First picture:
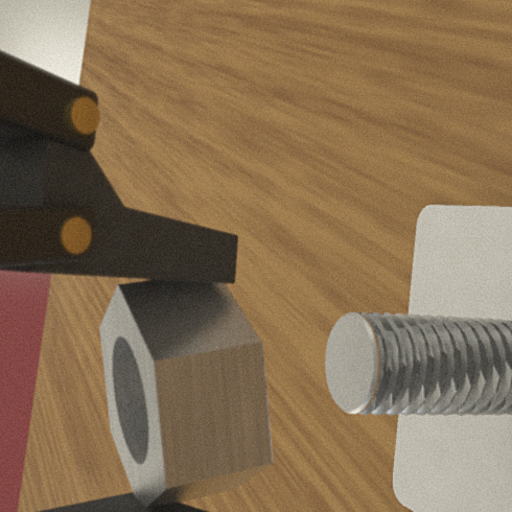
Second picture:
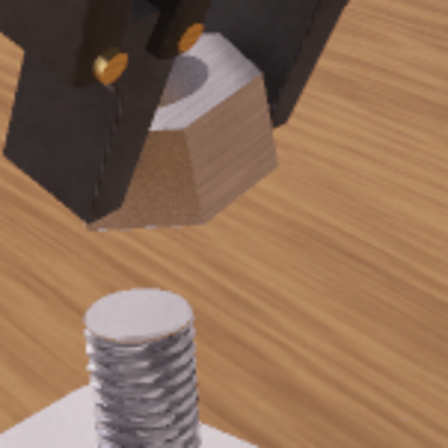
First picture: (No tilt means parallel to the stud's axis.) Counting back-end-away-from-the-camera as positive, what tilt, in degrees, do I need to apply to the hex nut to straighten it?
-2.0 degrees
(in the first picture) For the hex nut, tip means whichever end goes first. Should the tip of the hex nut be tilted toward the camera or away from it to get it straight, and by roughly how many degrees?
Away from the camera, 2.0°
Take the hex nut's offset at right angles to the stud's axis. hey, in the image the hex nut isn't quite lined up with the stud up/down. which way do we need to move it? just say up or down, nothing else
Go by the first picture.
up
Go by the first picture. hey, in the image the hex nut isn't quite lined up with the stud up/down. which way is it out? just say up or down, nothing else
down
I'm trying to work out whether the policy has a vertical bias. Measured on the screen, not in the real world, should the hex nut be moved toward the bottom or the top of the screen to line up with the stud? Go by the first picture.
Top
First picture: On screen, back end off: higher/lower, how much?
Lower, 11.1°
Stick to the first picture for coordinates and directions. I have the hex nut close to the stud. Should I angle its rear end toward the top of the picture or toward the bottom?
Top
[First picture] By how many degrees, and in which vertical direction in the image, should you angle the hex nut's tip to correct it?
11.1° down
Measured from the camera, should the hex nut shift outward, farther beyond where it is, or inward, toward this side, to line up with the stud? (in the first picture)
Outward
